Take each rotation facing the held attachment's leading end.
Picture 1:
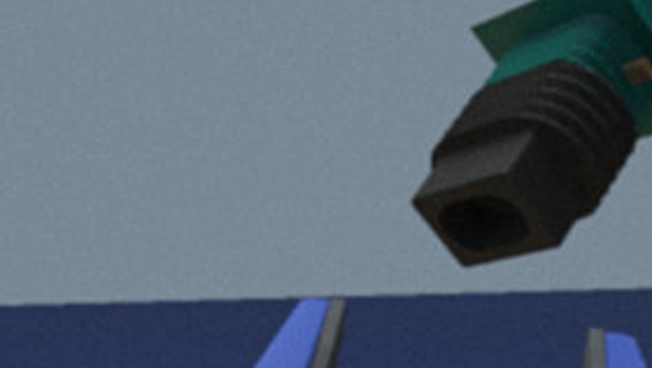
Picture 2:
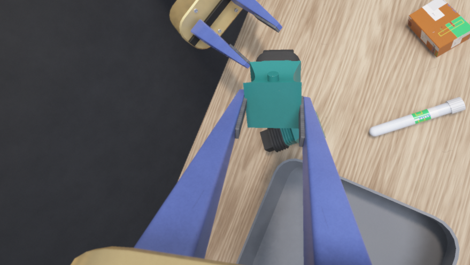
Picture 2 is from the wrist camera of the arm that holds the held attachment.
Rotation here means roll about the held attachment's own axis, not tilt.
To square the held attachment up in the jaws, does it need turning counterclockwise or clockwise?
counterclockwise
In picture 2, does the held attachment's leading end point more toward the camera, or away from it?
away
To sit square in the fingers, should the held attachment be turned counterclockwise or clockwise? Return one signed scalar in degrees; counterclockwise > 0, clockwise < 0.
8
